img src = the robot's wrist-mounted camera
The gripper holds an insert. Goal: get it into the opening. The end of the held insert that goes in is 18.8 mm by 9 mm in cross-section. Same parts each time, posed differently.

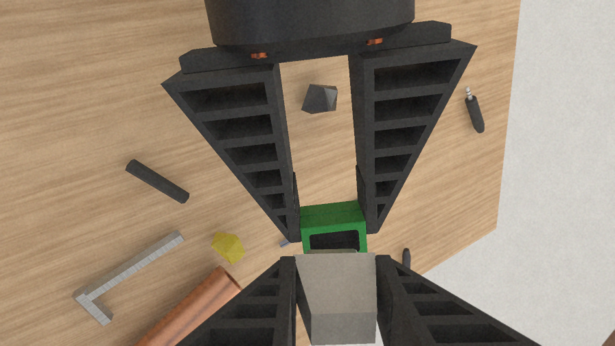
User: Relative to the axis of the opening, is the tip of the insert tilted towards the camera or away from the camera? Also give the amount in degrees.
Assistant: 0°
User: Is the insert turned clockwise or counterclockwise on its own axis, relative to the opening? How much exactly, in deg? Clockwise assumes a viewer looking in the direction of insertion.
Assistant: 6° clockwise
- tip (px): (331, 259)
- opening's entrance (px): (334, 243)
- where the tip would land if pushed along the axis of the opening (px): (328, 243)

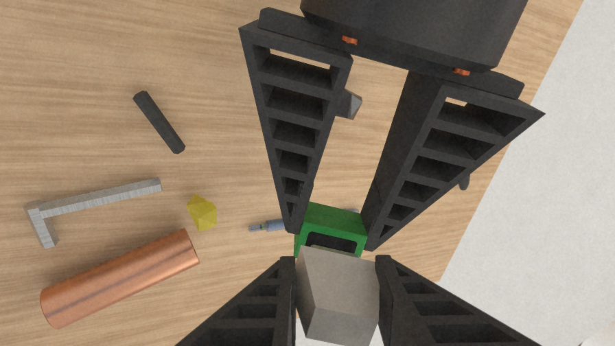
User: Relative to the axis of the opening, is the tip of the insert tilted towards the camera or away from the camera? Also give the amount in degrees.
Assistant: 0°
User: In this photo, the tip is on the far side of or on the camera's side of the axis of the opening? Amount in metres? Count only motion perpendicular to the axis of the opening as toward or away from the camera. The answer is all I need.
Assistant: 0.0000 m
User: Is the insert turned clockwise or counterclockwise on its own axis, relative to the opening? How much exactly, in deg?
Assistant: 0°
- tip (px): (331, 259)
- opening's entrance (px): (330, 247)
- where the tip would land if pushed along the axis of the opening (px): (330, 247)

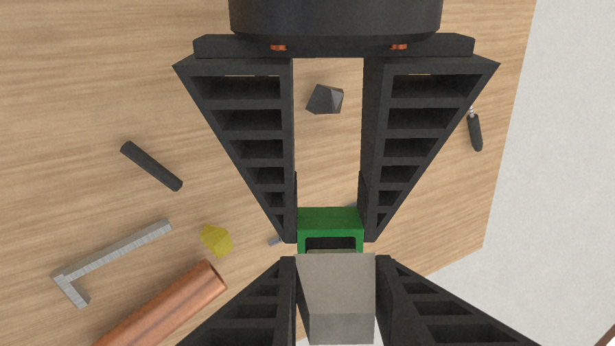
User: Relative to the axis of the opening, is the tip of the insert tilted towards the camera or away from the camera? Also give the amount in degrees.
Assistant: 0°
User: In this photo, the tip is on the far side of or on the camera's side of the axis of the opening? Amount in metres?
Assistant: 0.0000 m
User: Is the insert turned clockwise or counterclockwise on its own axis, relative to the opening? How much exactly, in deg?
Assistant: 0°
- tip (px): (331, 259)
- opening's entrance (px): (330, 248)
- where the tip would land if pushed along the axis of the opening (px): (330, 248)

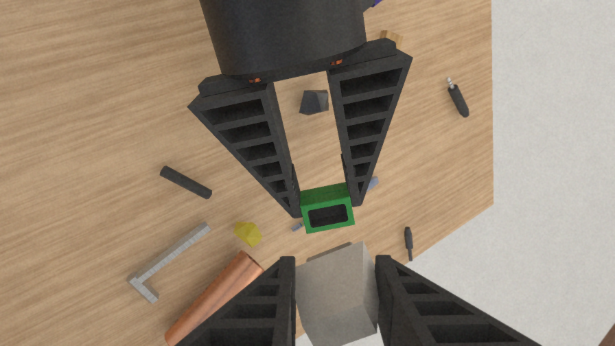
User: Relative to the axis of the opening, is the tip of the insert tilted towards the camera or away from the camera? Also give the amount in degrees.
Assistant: 0°
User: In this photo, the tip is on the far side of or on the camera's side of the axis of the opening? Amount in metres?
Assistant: 0.0078 m to the camera's side
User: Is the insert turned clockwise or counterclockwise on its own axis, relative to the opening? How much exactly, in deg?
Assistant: 13° counterclockwise
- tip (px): (333, 259)
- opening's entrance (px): (328, 215)
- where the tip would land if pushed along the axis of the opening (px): (325, 202)

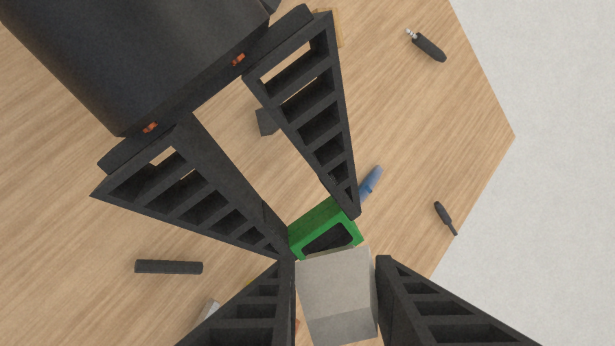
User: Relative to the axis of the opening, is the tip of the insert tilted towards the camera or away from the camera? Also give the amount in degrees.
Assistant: 2° towards
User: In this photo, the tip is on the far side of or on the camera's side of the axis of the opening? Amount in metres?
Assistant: 0.0003 m to the far side
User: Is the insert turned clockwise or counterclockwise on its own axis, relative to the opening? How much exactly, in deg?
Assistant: 21° clockwise
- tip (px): (332, 259)
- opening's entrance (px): (327, 244)
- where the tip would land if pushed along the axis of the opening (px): (327, 245)

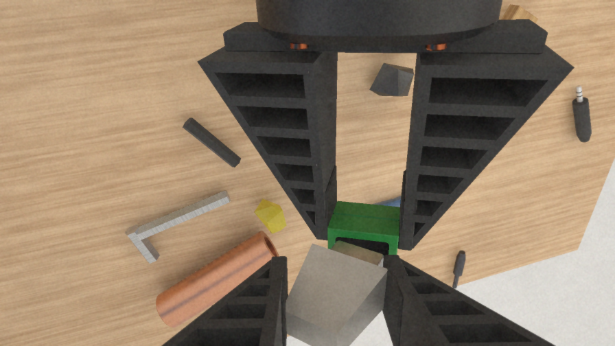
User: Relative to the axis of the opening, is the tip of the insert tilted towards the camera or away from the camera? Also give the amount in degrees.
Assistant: 9° towards
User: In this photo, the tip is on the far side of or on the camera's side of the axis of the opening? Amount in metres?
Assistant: 0.0005 m to the camera's side
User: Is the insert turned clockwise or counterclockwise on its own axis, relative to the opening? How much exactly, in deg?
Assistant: 0°
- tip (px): (360, 256)
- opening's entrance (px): (361, 250)
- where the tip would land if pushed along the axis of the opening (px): (361, 249)
